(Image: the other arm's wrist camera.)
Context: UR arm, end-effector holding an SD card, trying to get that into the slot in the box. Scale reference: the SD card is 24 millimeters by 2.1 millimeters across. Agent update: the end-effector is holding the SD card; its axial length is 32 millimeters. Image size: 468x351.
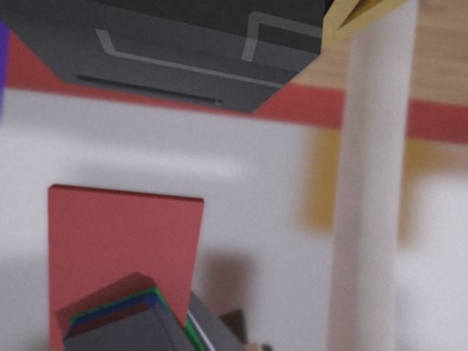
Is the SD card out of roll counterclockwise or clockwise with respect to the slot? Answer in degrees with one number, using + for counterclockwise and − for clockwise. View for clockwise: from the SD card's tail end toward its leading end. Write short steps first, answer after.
Across its leading end, its midline runs from (50, 184) to (204, 199)
Matched to the slot, that would run from (49, 184) to (204, 199)
So it's rolled about 1° counterclockwise
=> +1
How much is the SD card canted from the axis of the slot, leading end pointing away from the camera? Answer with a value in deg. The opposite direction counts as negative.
-20
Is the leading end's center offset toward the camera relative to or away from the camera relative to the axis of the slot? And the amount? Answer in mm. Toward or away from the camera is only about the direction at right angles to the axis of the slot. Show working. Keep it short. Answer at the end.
Leading end at (131, 192), slot at (152, 90)
Gap along the axis ≈ 18.1 mm
Pushed straight in, it lands at (144, 85)
Its miss has a component of 3.9 px toward the camera
Scale that way ≈ 1.92 px/mm
Offset = 3.9 / 1.92 = 2.0 mm
=> 2.0 mm toward
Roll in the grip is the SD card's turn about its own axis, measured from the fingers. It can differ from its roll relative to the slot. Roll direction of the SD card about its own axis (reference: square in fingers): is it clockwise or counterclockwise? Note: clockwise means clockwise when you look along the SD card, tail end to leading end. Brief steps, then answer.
Across its leading end, its midline runs from (50, 184) to (204, 199)
Square in the fingers, that would run from (54, 181) to (204, 202)
So it's rolled about 6° clockwise
=> Clockwise
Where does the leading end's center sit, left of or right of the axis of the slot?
Left
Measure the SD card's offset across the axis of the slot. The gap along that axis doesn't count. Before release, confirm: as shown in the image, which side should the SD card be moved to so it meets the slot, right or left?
Right
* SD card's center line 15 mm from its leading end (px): (125, 270)
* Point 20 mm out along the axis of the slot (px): (139, 204)
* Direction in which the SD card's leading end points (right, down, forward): [0.18, -0.94, -0.28]
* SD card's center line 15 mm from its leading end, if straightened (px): (120, 285)
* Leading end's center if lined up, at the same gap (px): (140, 193)
